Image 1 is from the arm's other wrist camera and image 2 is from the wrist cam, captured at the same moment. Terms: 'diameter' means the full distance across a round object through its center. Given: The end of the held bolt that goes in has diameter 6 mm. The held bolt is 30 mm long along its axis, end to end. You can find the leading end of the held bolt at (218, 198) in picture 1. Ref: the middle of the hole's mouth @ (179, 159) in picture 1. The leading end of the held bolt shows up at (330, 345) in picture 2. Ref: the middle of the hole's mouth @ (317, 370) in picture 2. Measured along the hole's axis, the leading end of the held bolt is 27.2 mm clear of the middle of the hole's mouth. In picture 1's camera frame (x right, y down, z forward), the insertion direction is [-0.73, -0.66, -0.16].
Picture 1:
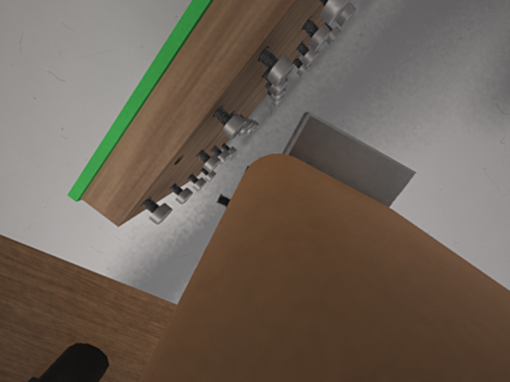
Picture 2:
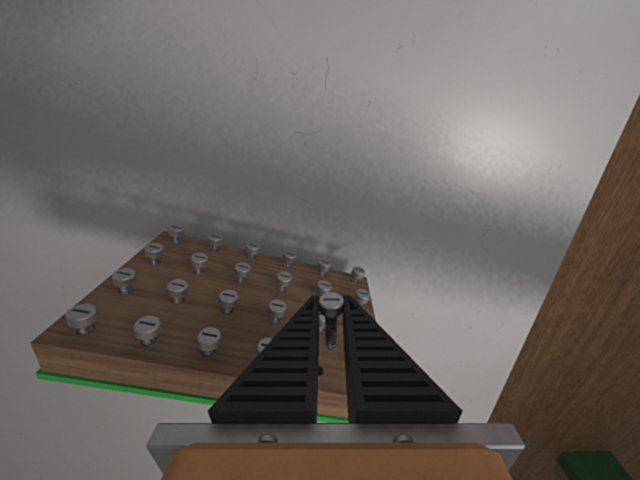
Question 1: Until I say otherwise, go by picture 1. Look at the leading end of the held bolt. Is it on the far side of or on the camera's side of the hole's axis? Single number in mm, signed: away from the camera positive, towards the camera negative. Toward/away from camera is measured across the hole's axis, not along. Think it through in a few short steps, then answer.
Picture 1: tip at (218, 198), hole at (179, 159)
Picture 2: tip at (330, 345), hole at (317, 370)
Let g be the gap along the axis, d the offset away from picture 1's camera, and s the offset downward in picture 1
s ≈ 1.6 mm
In picture 1 it looks 25.7 mm out along the axis: 0.98 g + 0.21 d = 25.7
In picture 2 it looks 13.0 mm out along the axis: 0.59 g + 0.8 d - 0.07 s = 13.0
Solving: g = 27.0 mm, d = -3.5 mm
Answer: -3.5

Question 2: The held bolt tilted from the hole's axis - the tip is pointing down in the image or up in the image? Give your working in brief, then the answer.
Tip at (218, 198)
10 mm back along its center line: (236, 207)
If it were straight, that would be at (233, 211)
The difference has a component of 5.1 px up in the image
At about 1.99 px/mm, that's 5.1 / 1.99 = 2.6 mm
Its rear end leans asin(2.6 / 10) = 15° that way, so its tip points down in the image
Answer: down

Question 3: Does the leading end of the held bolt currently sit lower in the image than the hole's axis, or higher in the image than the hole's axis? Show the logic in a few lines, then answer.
Tip at (218, 198), hole at (179, 159)
Gap along the axis ≈ 27.2 mm
Pushed straight in, it lands at (175, 161)
Its miss has a component of 3.2 px down in the image
Scale that way ≈ 2.06 px/mm
Offset = 3.2 / 2.06 = 1.6 mm
Answer: lower

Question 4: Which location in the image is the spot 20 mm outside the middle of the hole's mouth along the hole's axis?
(209, 186)

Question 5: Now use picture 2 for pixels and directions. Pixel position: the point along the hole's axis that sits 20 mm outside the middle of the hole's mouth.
(327, 347)

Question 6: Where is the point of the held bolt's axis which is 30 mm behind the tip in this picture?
(331, 300)

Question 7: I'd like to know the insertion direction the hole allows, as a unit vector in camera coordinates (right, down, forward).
[-0.27, 0.84, 0.47]

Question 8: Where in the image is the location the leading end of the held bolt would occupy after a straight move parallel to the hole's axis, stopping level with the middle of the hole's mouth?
(317, 377)
